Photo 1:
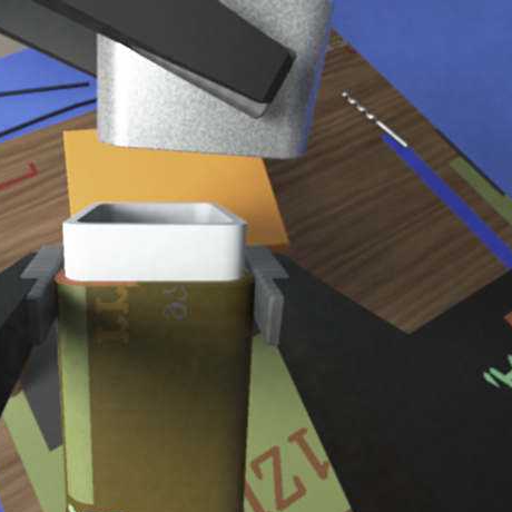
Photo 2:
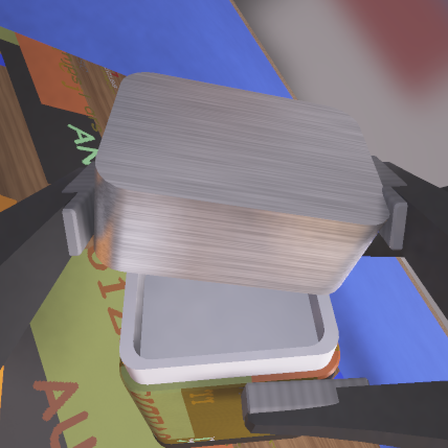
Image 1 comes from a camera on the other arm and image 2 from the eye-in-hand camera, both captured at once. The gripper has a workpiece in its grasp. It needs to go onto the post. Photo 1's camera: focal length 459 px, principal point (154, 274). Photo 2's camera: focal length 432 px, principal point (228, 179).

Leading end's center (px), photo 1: (199, 126)
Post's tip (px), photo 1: (154, 211)
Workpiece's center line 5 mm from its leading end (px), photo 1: (201, 104)
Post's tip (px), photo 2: (226, 292)
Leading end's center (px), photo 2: (223, 216)
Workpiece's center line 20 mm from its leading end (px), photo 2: (242, 155)
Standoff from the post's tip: 19.5 mm
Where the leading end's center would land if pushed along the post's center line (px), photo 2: (225, 258)
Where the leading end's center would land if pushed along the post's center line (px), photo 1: (197, 211)
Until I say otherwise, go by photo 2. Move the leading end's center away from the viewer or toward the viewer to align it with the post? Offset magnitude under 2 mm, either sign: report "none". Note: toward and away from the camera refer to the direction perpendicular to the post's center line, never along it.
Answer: Toward
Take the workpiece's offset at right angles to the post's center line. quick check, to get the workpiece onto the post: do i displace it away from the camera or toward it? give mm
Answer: toward the camera, 10.3 mm
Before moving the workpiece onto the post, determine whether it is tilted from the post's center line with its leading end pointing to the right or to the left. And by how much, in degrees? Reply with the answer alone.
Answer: Left, 14°
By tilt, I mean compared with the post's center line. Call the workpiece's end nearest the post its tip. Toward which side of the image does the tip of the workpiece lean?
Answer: Left
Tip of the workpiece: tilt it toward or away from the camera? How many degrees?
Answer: Away, 4°
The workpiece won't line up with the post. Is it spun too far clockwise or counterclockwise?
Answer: It's spun 4° too far clockwise.
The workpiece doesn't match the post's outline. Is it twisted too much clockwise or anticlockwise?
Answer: clockwise
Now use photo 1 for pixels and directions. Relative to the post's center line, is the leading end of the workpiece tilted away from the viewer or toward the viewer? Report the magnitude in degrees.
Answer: Away, 14°
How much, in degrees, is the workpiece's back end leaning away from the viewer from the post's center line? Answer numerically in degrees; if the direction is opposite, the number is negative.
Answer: -14
